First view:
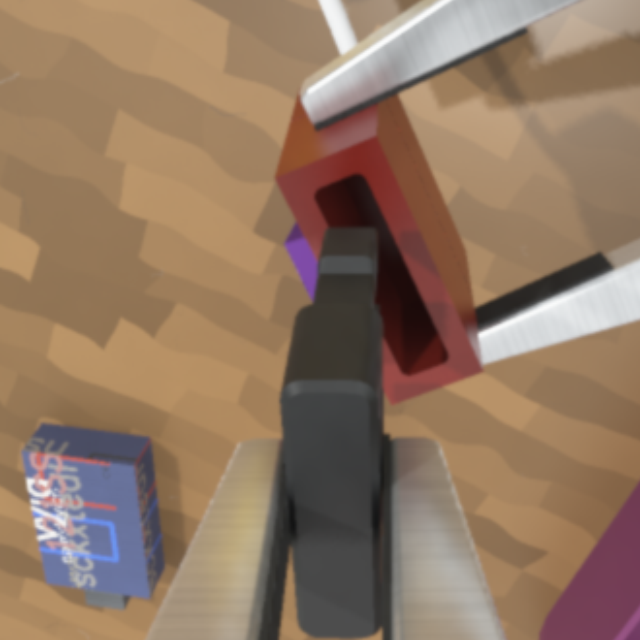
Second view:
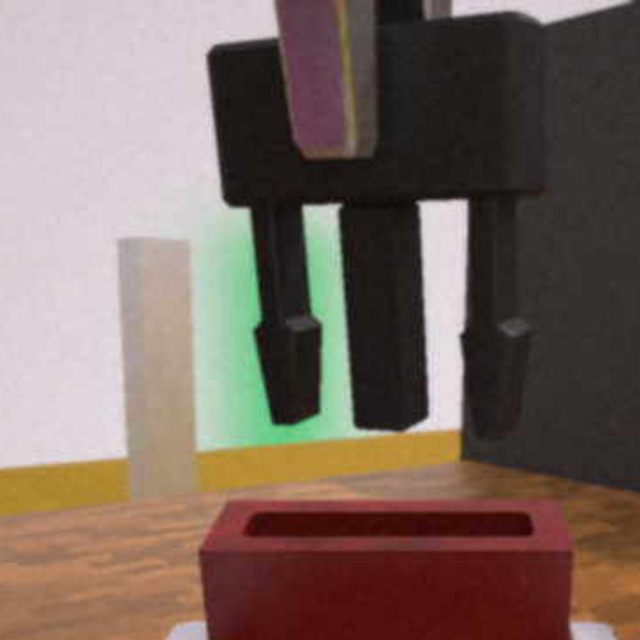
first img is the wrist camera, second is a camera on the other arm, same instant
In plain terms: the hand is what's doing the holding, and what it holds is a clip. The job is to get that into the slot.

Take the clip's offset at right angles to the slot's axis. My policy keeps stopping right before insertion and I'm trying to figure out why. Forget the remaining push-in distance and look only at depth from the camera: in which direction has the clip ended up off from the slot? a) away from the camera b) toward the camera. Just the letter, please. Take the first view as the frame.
a
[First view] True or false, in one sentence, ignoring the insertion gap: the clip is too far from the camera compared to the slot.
True, it is too far from the camera.
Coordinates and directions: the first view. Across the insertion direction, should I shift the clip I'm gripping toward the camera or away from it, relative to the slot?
I should shift it toward the camera.
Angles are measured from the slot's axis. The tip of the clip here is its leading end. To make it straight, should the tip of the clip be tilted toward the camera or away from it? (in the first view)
The tip should be tilted 3° away from the camera.
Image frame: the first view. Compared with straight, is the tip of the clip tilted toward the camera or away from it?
The tip is tilted 3° toward the camera.
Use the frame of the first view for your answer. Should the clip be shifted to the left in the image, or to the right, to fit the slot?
It should be shifted to the right.
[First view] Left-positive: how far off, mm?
5 mm
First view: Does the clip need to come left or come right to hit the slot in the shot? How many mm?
Right, 5 mm
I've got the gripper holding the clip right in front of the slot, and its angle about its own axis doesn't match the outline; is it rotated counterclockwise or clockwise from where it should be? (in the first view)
It's rotated 23° clockwise from where it should be.
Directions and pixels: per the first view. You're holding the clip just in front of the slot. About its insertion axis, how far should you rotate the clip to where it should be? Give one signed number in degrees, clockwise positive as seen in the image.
-23°
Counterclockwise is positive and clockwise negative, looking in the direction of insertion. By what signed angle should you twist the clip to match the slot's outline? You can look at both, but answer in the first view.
+23°
